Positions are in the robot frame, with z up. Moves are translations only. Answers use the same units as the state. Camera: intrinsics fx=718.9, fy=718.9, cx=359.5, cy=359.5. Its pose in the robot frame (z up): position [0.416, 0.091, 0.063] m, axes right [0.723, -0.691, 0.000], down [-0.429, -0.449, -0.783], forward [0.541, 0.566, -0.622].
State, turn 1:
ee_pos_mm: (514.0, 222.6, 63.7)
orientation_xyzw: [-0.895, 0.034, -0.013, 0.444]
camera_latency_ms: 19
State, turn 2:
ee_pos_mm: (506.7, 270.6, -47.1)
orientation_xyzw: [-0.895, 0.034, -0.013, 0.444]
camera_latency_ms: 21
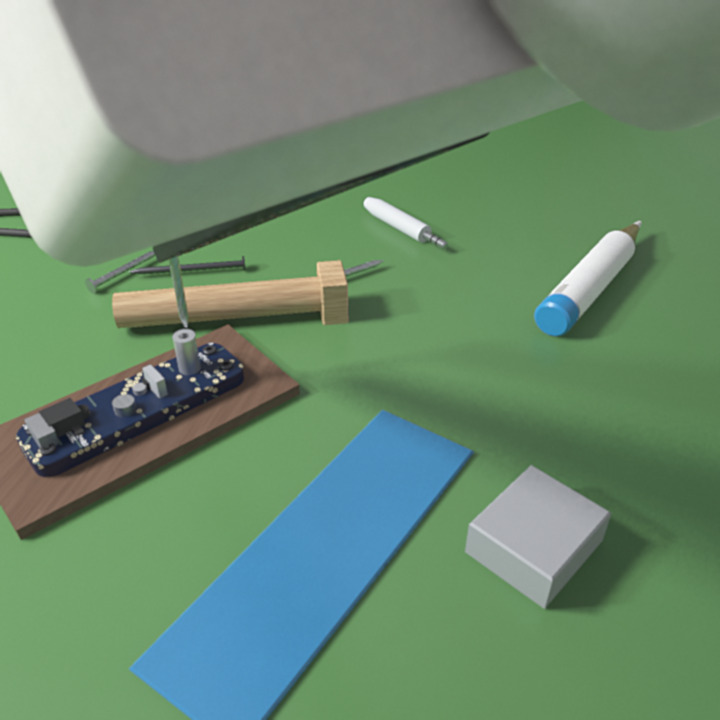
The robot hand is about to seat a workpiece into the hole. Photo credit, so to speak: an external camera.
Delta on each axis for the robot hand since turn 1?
(-7.3, 48.0, -110.8)
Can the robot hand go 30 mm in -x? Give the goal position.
(476.7, 270.6, -47.1)
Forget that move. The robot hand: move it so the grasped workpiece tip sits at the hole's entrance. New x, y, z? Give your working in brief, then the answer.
Now at (506.7, 270.6, -47.1)
Move by (-1.7, -0.6, -2.4)
x: 506.7 - 1.7 = 505.0
y: 270.6 - 0.6 = 270.0
z: -47.1 - 2.4 = -49.5
Final answer: (505.0, 270.0, -49.5)
